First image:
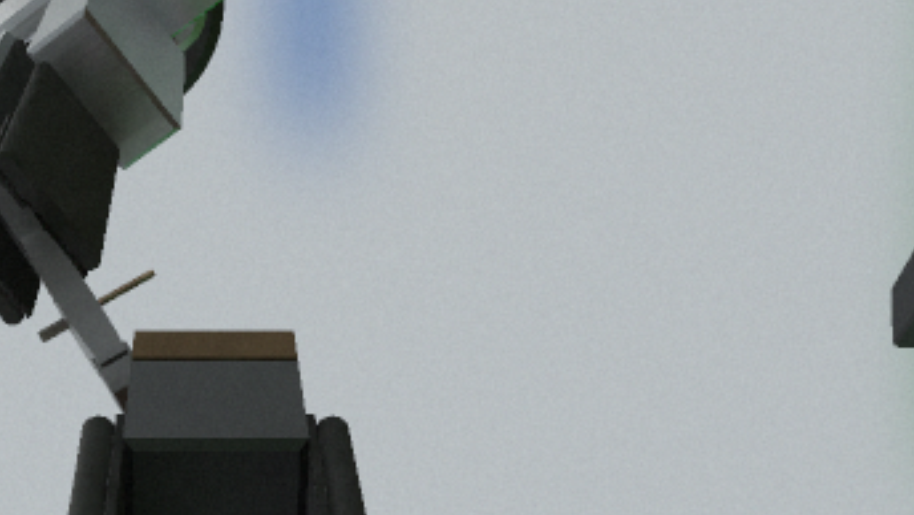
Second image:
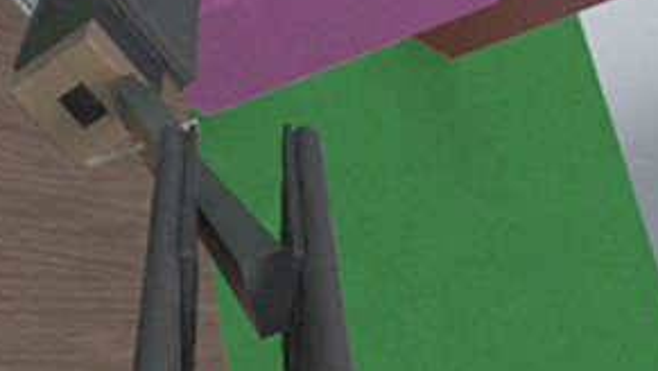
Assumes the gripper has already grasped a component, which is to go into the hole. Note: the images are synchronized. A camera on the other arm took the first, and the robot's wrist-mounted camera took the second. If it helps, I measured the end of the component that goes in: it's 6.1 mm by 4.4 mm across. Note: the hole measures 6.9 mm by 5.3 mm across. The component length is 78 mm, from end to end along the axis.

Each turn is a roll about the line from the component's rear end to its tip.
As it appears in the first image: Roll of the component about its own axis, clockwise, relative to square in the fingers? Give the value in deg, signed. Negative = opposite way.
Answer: +15

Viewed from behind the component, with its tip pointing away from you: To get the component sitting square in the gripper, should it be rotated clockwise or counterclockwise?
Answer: clockwise
